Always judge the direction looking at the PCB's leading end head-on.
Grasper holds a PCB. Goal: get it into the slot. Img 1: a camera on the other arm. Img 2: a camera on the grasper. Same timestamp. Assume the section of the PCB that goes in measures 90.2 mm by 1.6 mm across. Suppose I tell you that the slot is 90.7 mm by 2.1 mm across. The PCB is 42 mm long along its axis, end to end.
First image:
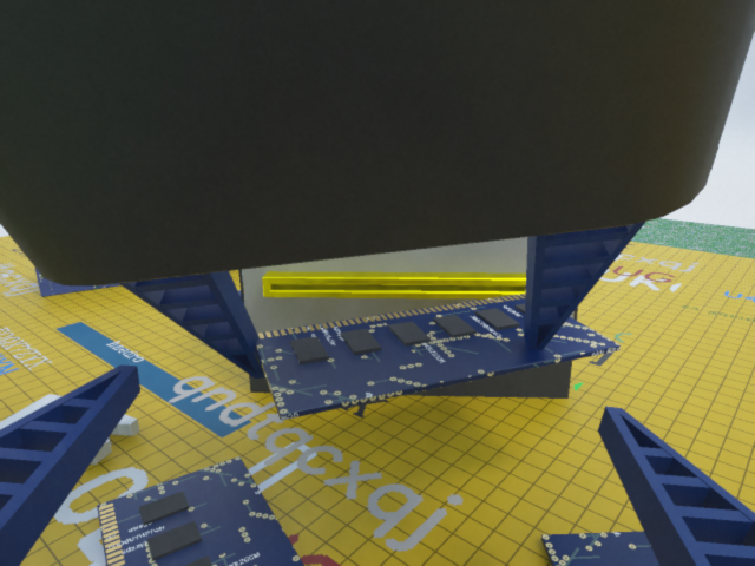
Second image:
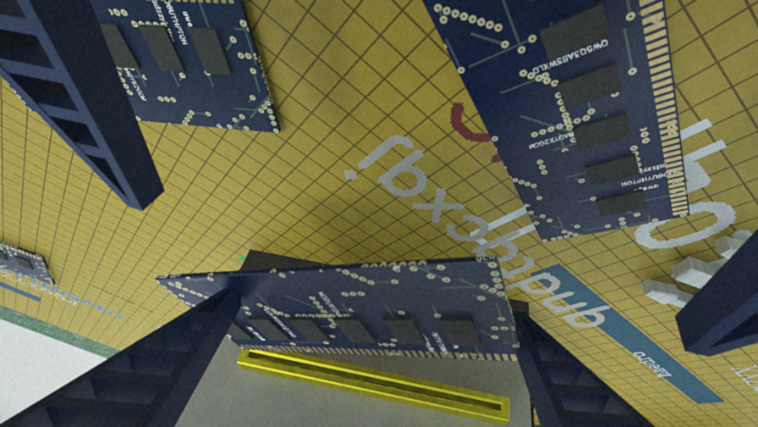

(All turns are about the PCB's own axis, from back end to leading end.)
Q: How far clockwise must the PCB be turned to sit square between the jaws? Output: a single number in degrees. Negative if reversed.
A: 9

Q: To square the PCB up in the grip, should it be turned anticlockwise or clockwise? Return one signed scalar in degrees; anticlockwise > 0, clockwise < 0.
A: -9
